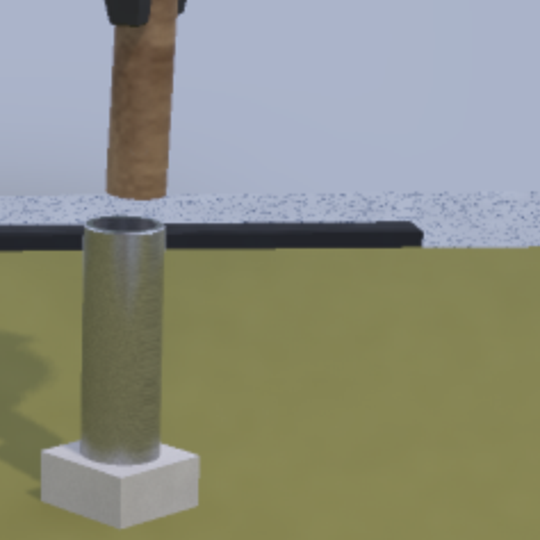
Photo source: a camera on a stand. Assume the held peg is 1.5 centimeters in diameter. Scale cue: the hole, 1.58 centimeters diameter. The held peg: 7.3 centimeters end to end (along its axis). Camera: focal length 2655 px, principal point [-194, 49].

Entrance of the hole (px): [124, 224]
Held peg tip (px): [135, 192]
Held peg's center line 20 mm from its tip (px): [140, 113]
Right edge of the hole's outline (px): [156, 225]
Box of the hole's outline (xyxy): [92, 217, 156, 231]
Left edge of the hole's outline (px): [92, 223]
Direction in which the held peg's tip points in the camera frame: [-0.03, 0.98, 0.20]
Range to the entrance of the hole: 65.4 cm
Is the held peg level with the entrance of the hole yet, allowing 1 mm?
No
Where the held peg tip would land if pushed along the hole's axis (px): [135, 219]
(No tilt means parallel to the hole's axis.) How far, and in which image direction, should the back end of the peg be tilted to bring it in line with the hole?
2° to the left
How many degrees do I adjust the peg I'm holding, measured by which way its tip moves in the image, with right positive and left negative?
2°
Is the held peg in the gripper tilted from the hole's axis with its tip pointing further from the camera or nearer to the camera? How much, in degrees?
2° further
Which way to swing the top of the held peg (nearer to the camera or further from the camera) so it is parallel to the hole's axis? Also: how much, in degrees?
2° further
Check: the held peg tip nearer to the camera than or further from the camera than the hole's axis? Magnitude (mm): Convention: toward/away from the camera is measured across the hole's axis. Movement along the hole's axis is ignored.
Unclear from this view: somewhere between 1.0 mm nearer and 10.0 mm further. I'd look again from closer, or from another side.
